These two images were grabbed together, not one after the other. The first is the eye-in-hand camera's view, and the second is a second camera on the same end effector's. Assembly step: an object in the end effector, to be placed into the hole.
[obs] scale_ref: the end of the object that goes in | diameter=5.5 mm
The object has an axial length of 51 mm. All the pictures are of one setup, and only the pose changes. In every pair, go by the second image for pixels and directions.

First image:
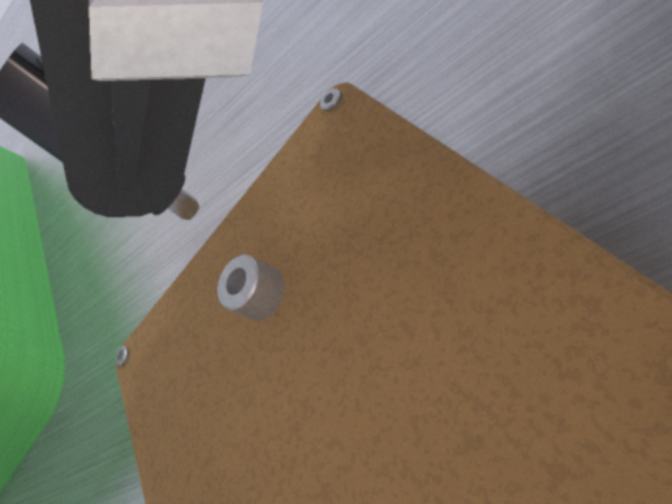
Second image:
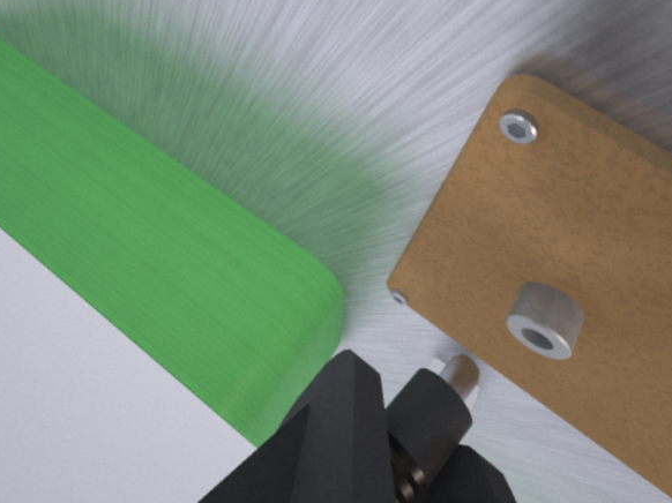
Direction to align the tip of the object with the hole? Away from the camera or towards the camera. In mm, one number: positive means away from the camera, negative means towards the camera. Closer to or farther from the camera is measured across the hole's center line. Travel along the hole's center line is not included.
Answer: 8.2

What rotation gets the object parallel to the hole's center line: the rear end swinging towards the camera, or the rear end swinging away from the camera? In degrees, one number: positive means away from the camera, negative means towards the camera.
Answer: 8

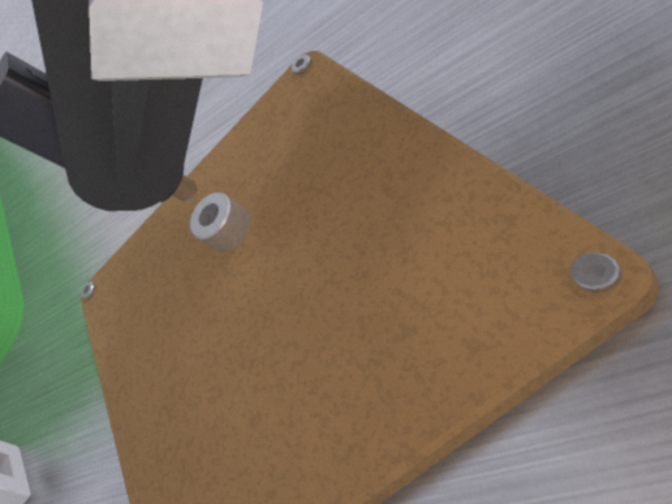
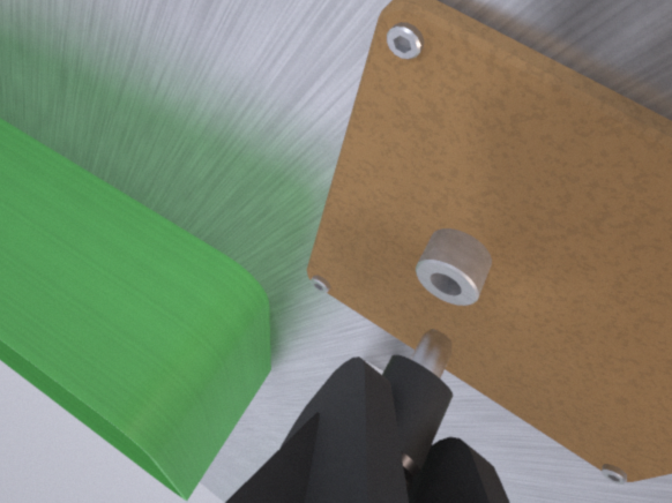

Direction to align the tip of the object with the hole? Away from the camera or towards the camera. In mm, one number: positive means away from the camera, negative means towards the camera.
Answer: 2.5

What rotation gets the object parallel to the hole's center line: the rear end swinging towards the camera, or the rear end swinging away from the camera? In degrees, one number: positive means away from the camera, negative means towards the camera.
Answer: -6

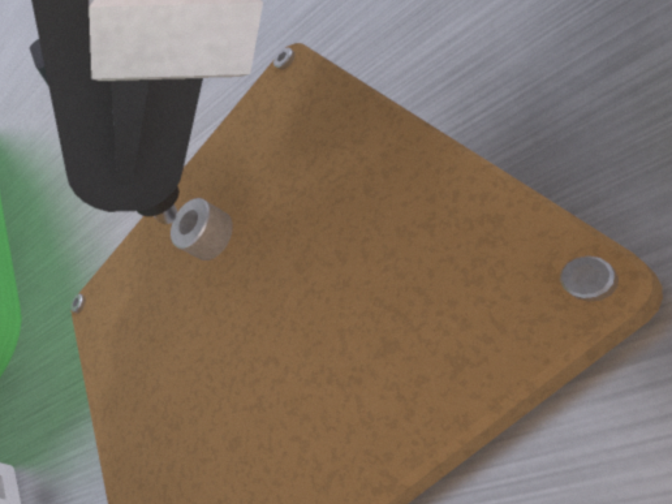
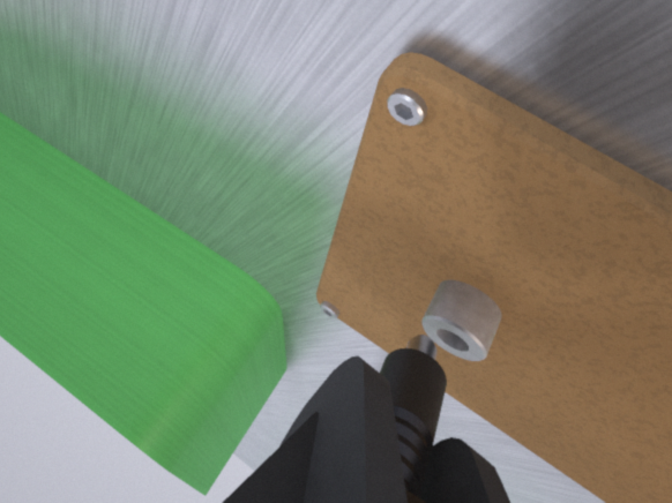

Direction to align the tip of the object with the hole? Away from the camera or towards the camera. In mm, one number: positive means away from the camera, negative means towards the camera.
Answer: -2.3

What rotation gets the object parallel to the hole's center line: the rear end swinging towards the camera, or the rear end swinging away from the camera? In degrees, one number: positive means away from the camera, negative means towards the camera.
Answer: 25

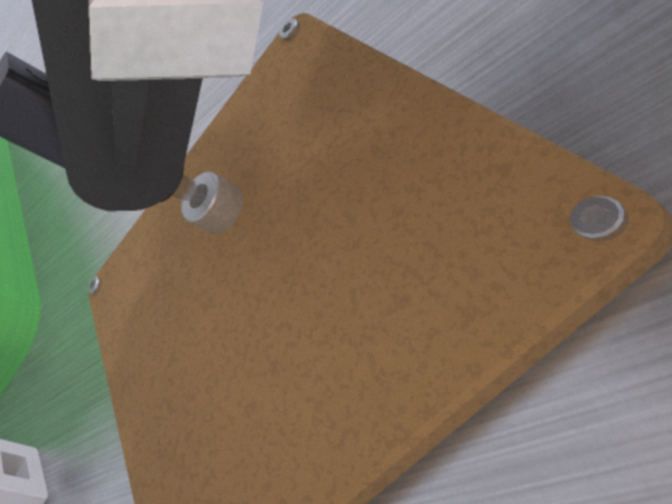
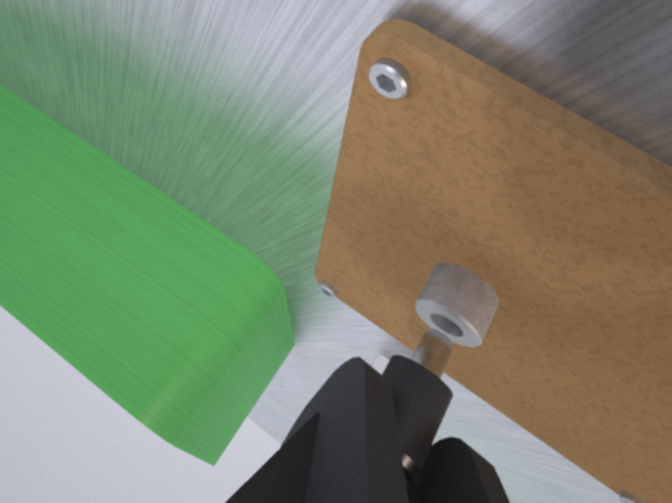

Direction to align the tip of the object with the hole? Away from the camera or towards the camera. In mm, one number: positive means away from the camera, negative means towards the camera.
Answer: 0.0

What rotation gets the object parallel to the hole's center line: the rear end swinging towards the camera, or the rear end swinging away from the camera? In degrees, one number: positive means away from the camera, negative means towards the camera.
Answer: 0

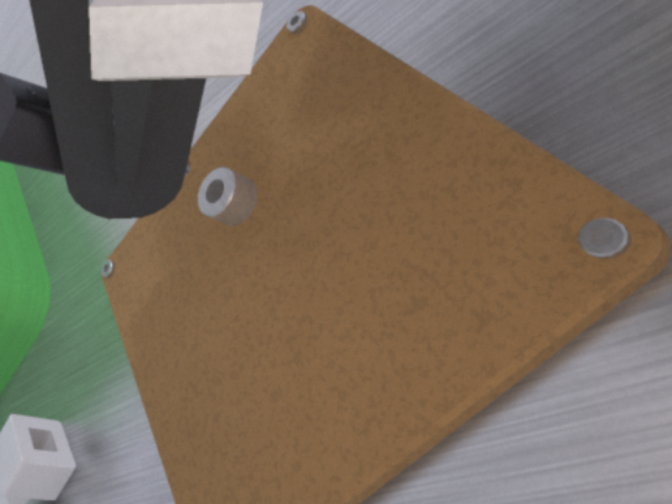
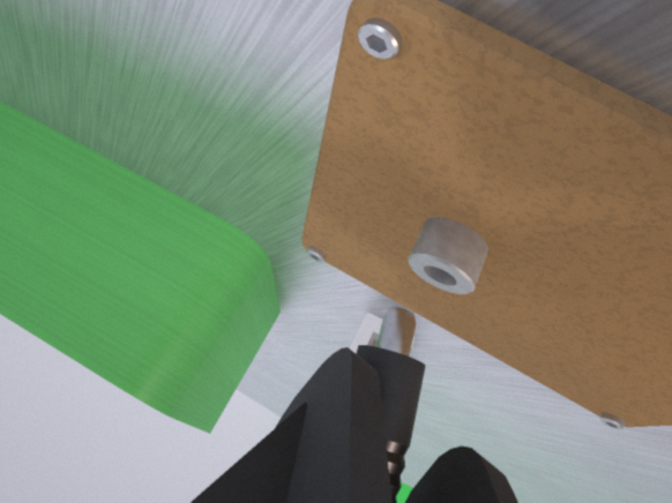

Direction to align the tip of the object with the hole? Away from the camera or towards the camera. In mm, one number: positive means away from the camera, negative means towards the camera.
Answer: 1.4

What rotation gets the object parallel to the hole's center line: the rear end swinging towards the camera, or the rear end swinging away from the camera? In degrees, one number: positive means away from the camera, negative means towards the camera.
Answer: -4

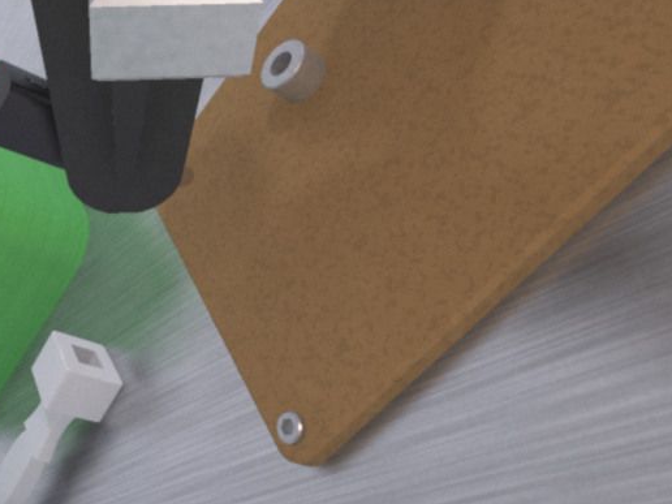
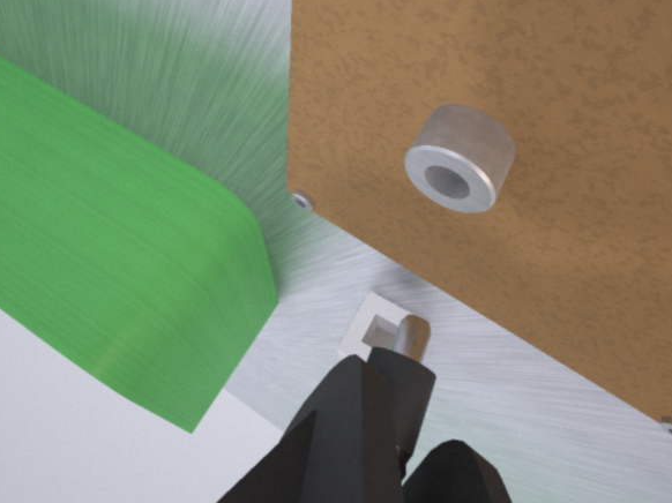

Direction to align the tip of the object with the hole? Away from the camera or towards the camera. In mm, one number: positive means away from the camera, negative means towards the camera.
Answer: -32.9

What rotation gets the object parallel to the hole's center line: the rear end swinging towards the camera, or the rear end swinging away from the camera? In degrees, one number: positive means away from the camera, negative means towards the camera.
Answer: -2
